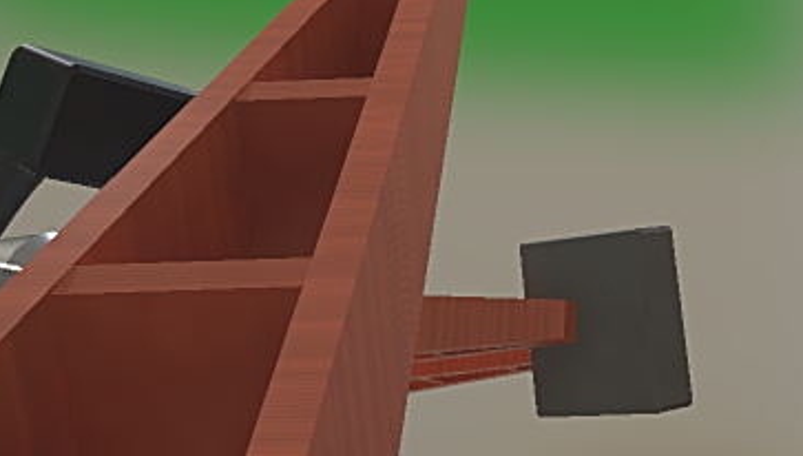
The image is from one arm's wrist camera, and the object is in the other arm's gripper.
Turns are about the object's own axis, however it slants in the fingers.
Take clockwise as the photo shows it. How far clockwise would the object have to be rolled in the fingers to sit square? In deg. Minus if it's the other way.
14

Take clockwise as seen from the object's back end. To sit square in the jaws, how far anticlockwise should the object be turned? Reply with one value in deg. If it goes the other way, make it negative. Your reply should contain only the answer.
14
